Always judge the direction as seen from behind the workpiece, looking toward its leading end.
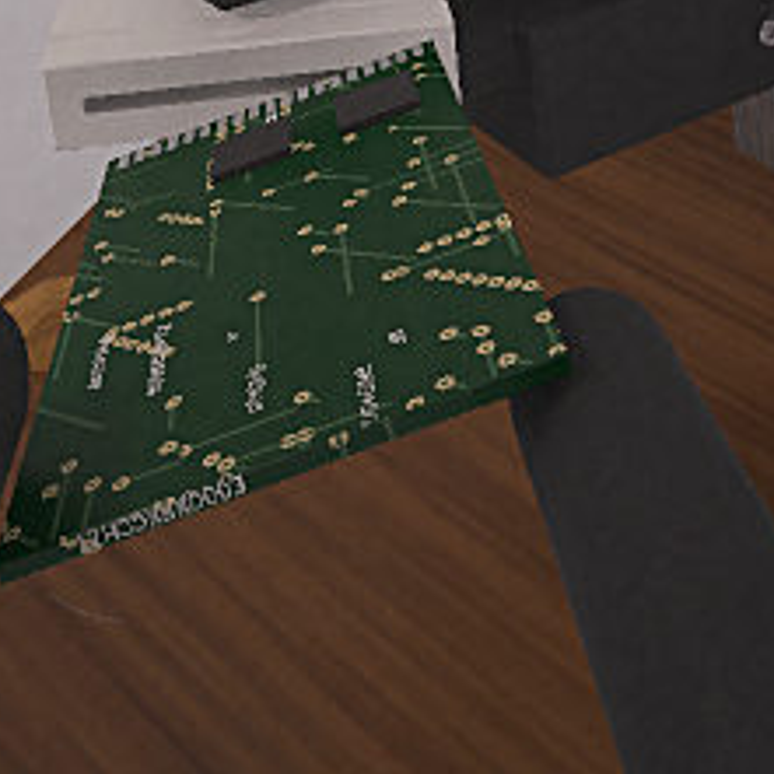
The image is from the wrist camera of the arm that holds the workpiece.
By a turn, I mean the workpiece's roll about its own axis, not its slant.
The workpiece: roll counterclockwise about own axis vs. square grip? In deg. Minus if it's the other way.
21
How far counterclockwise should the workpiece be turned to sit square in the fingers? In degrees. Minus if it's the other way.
-21
